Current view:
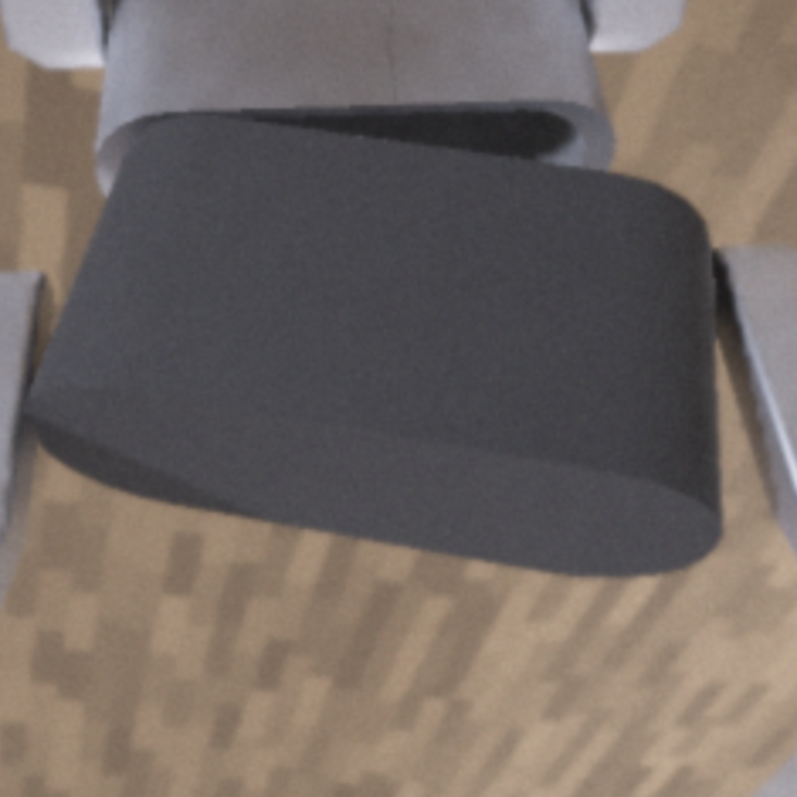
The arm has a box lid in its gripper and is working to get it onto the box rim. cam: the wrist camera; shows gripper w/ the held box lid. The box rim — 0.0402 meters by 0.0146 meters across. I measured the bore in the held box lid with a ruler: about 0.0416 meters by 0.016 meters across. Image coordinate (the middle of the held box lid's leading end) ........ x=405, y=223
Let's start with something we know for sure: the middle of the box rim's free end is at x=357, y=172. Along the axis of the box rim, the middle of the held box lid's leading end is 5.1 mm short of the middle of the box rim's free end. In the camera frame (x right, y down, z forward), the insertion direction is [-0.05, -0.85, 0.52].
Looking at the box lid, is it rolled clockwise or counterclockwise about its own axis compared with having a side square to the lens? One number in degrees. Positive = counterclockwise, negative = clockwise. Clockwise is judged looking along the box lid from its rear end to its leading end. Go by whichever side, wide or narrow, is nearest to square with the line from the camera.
2
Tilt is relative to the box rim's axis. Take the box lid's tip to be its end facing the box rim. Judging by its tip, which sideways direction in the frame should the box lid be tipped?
Left
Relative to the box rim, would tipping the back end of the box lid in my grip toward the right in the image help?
Yes
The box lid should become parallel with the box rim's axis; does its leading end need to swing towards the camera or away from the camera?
towards
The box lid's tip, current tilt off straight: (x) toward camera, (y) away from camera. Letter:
y
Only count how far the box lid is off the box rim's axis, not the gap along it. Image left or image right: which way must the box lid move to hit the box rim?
Image left
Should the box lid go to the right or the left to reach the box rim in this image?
The left
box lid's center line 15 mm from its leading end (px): x=375, y=398
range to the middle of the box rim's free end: 7.3 cm
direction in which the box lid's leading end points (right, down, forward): [0.18, -0.84, 0.52]
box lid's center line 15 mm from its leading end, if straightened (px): x=426, y=402
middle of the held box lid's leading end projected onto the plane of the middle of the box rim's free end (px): x=399, y=172
